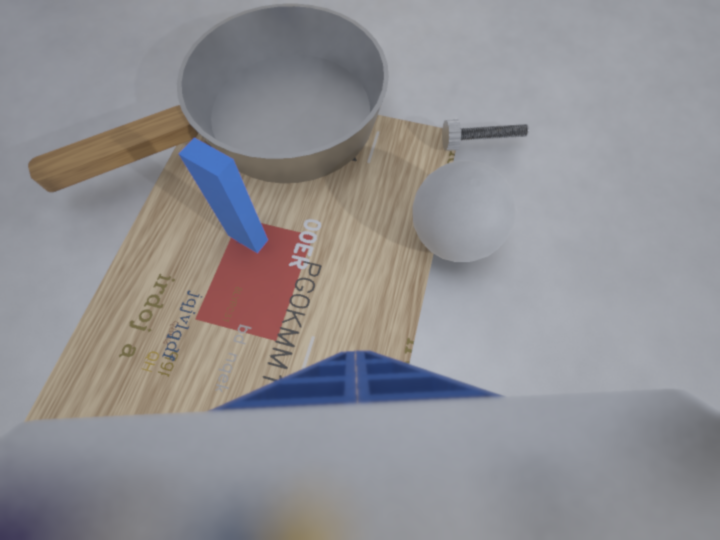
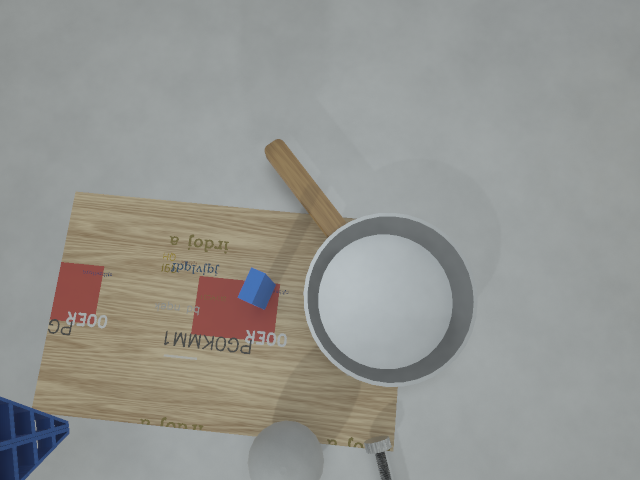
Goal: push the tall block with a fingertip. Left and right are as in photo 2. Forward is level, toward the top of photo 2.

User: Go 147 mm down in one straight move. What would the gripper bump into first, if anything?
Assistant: Nothing
